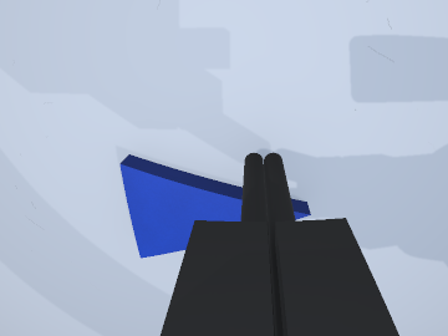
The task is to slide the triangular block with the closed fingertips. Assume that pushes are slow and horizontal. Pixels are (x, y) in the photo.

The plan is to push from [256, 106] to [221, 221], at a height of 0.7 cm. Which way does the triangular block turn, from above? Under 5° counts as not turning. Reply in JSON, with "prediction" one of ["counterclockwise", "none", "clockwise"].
{"prediction": "clockwise"}
